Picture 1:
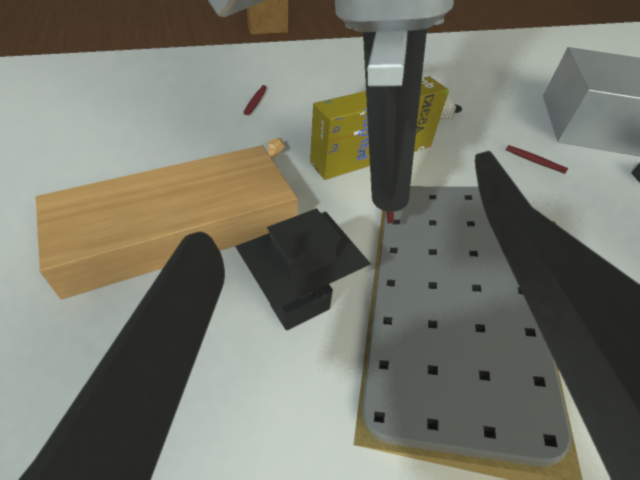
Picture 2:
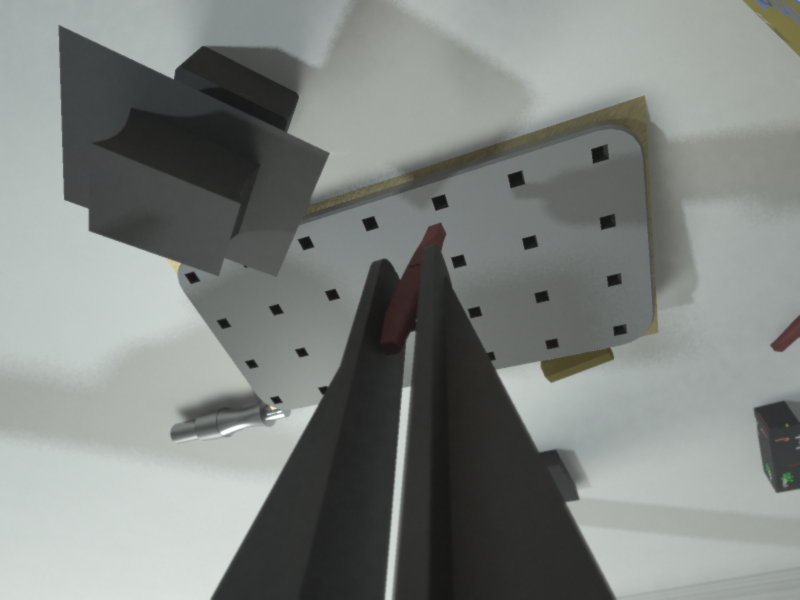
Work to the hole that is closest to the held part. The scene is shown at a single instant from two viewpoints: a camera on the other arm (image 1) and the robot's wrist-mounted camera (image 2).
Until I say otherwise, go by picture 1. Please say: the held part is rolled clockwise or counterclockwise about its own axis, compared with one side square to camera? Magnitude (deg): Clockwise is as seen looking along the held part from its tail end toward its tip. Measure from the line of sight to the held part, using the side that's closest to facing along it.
Unclear from this view: probably between 32° clockwise and 17° counterclockwise. A closer look or another angle would help.
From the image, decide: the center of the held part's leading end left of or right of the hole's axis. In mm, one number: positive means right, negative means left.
-1.4
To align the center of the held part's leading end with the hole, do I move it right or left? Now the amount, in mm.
right, 1.4 mm
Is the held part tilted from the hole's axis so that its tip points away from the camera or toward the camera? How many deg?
away, 11°
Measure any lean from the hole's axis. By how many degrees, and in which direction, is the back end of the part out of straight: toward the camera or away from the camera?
11°, toward the camera
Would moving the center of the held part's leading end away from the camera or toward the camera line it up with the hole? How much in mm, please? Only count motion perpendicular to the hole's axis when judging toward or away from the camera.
toward, 0.2 mm
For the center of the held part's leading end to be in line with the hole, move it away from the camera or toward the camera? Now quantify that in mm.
toward, 0.2 mm
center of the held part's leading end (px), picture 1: (390, 220)
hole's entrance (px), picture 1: (393, 250)
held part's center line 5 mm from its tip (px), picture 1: (390, 215)
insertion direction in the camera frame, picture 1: [0.15, 0.69, 0.71]
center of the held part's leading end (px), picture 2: (437, 229)
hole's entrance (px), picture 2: (440, 202)
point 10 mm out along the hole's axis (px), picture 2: (439, 214)
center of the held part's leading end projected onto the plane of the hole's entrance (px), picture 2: (439, 198)
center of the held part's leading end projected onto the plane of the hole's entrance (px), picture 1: (391, 250)
